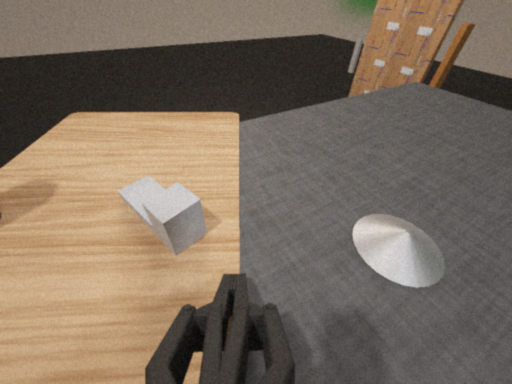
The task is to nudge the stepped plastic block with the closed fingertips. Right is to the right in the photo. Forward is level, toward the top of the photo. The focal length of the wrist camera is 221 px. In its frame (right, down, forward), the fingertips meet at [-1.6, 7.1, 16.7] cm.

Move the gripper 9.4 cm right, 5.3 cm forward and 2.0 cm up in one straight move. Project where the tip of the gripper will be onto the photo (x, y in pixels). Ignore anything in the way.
[345, 216]

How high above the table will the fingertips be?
2.7 cm

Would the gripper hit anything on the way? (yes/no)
no

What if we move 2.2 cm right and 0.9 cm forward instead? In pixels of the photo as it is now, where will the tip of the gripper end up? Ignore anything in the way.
[263, 274]

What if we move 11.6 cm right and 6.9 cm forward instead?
[356, 218]
